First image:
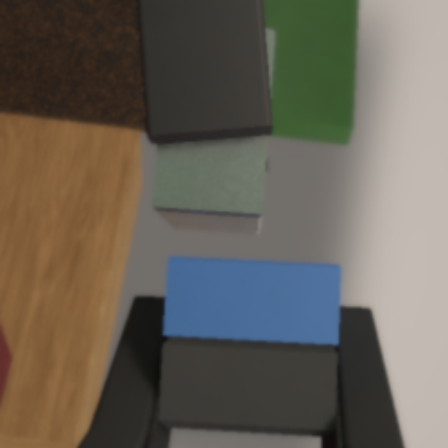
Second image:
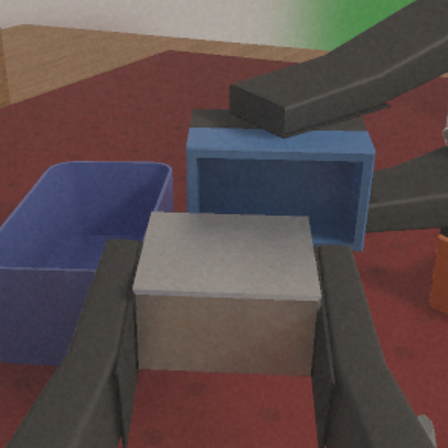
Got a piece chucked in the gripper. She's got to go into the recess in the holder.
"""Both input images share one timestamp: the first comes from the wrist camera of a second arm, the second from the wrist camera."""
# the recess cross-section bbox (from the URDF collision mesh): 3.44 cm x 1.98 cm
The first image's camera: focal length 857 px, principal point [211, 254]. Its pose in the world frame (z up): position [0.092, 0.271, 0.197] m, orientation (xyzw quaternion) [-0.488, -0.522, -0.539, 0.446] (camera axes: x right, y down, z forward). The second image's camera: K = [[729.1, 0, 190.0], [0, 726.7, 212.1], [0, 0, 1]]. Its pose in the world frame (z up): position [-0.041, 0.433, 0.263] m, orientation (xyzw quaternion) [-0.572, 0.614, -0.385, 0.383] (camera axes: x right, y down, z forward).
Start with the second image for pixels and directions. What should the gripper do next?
Shift the piece 10 mm to the right and 7 mm nearer to the camera. Then slide it straight in.
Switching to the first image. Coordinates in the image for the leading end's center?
[211, 224]
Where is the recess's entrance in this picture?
[253, 266]
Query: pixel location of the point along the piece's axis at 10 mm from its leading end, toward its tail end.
[215, 167]
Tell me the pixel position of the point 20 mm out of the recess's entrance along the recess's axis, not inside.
[259, 144]
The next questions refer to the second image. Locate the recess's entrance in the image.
[277, 201]
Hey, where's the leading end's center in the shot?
[228, 249]
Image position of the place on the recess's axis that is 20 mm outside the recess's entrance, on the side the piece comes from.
[281, 250]
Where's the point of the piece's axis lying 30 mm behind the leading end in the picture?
[224, 336]
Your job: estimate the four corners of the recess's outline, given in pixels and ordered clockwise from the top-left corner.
[196, 157], [363, 161], [353, 243], [196, 238]
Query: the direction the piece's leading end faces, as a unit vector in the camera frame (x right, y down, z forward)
[0.07, -0.46, 0.89]
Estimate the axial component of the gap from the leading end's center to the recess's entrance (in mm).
8 mm
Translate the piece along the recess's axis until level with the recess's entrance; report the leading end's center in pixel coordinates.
[229, 231]
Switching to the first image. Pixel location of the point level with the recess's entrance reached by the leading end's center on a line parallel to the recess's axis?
[209, 267]
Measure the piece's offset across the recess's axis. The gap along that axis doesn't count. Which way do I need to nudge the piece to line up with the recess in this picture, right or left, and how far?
Right, 7 mm
